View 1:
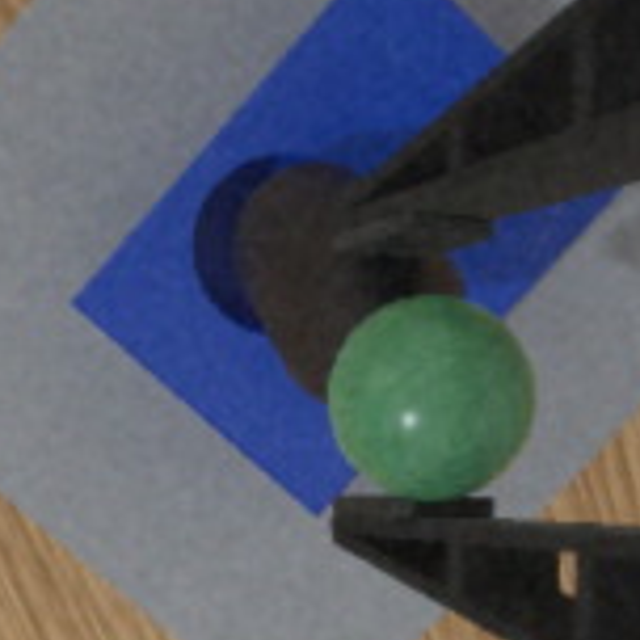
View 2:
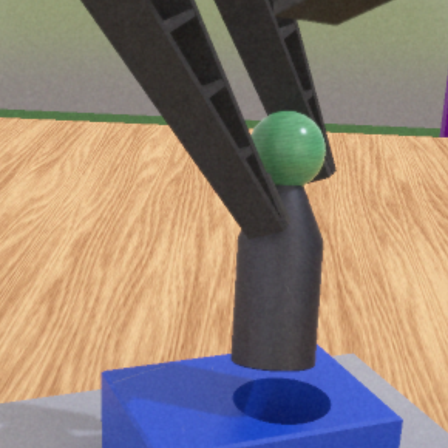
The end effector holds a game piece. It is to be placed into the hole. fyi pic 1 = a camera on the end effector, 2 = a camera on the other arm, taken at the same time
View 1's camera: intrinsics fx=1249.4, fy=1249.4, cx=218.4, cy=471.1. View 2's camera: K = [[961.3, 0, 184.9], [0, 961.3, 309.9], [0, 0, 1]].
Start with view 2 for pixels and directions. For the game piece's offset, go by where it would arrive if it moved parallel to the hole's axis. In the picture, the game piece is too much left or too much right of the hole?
Too much left
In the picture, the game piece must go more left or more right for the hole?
More right
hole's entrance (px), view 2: (281, 400)
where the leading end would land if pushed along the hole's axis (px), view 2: (270, 398)
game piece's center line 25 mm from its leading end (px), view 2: (277, 280)
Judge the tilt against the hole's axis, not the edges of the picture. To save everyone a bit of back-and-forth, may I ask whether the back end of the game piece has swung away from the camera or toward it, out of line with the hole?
Away
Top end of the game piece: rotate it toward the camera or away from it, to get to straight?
Toward
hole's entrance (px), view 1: (283, 246)
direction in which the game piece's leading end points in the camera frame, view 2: [-0.05, 0.99, 0.14]
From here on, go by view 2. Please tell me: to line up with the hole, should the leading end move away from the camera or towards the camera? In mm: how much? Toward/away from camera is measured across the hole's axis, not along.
0.3 mm towards
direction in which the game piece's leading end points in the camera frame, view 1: [-0.14, -0.43, 0.89]
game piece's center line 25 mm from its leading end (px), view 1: (349, 292)
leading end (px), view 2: (272, 363)
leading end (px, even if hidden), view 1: (312, 243)
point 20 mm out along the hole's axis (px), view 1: (295, 251)
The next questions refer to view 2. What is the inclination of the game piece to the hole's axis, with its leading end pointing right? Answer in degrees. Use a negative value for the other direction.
0.5
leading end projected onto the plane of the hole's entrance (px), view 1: (303, 240)
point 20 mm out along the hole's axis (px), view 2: (286, 340)
